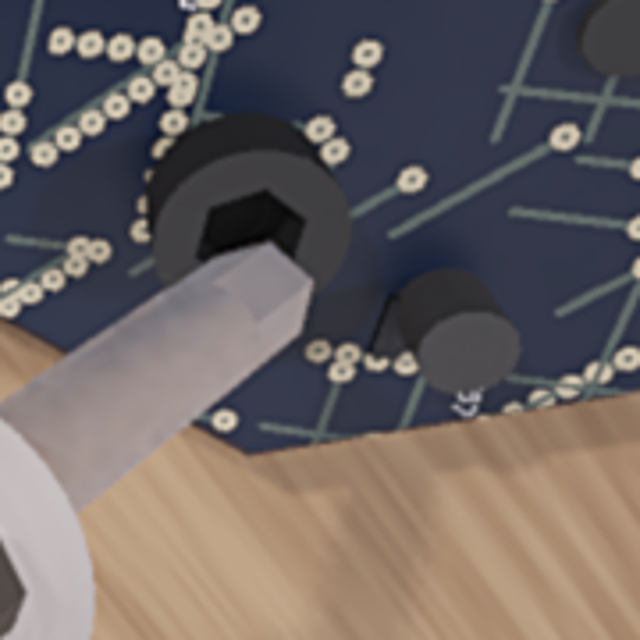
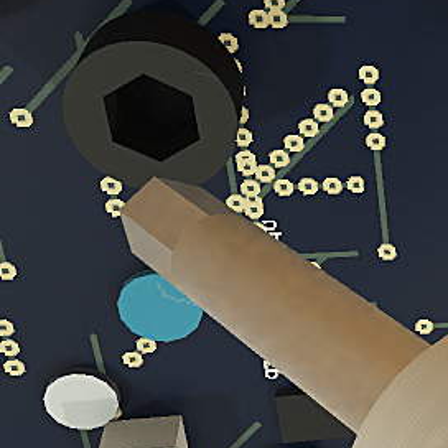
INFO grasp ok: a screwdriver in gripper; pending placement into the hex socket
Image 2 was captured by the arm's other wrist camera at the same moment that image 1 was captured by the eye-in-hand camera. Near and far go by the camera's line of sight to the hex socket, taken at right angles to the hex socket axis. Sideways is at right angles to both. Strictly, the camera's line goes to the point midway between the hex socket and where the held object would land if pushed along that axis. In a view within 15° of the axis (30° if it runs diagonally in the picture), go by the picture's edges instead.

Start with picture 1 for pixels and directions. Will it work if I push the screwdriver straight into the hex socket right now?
No. Swing the screwdriver's tail end 24 degrees right and 15 degrees to the far side, pivoting on its leading end. Twist it 4 degrees clockwise, as seen from its tail end. Move the screwdriver 1 mm right and 3 mm to the far side. Then slide it straight in.
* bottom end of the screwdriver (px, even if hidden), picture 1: (259, 293)
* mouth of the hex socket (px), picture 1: (250, 238)
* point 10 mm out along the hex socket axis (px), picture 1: (268, 289)
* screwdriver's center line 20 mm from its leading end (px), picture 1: (129, 389)
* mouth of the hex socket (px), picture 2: (152, 118)
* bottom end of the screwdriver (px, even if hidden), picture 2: (164, 217)
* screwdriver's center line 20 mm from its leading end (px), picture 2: (286, 308)
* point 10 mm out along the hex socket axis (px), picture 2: (138, 159)
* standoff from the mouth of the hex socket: 17 mm
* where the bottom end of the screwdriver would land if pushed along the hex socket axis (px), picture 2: (183, 143)
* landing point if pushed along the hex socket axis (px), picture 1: (228, 206)
